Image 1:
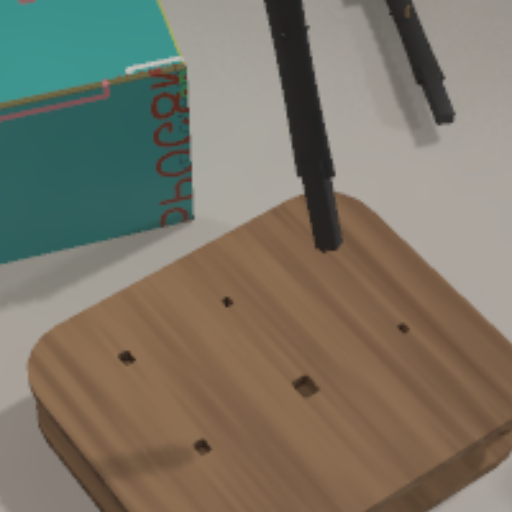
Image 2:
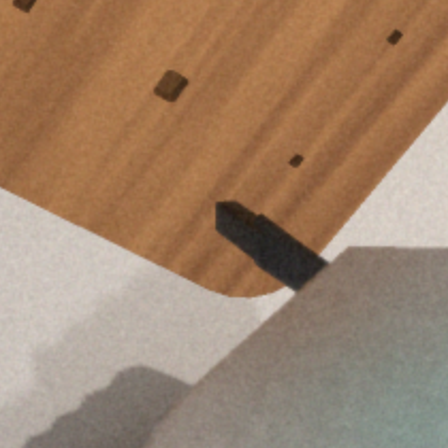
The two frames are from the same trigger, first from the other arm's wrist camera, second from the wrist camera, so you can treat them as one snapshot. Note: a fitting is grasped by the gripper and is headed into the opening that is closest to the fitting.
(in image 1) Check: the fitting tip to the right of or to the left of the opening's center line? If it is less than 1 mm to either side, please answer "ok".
Right
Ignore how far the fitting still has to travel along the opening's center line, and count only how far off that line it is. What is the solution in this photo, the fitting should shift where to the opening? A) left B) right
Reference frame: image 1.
A
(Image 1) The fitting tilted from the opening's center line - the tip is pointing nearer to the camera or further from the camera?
Nearer
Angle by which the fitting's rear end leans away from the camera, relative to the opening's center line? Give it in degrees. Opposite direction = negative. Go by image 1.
17
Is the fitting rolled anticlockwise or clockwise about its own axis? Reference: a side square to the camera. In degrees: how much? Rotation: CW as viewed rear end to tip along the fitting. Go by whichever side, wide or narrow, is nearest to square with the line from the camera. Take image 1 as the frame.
Unclear from this view: somewhere between 46 degrees clockwise and 11 degrees clockwise. I'd look again from closer, or from another side.
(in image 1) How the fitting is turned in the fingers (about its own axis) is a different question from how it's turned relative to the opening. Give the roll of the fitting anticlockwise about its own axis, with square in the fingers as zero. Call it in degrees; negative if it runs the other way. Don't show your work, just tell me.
-11
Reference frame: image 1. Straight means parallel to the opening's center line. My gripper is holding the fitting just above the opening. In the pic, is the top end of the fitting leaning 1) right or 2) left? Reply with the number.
2
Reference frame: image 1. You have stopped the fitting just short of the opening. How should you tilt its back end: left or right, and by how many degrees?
Right, 13°
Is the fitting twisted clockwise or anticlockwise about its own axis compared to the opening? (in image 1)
Anticlockwise
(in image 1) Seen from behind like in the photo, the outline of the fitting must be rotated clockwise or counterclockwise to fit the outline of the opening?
clockwise
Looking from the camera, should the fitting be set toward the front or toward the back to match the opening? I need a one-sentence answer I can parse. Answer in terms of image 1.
It should be set toward the front.
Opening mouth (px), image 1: [305, 386]
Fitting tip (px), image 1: [329, 245]
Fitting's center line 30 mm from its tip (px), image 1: [292, 48]
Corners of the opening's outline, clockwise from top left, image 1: [290, 382], [305, 373], [320, 389], [305, 399]
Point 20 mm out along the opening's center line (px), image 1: [310, 306]
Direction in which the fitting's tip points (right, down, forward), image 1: [0.23, 0.72, 0.65]
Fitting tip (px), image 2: [226, 216]
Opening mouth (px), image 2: [170, 86]
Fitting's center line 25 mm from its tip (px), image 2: [310, 276]
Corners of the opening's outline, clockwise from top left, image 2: [169, 68], [189, 80], [172, 104], [151, 92]
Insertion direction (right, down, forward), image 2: [-0.24, -0.63, 0.74]
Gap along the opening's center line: 0.030 m
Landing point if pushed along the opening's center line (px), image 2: [197, 95]
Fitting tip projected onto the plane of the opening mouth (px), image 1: [319, 372]
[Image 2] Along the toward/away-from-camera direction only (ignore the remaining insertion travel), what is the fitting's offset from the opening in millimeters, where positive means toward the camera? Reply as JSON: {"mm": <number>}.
{"mm": -2}
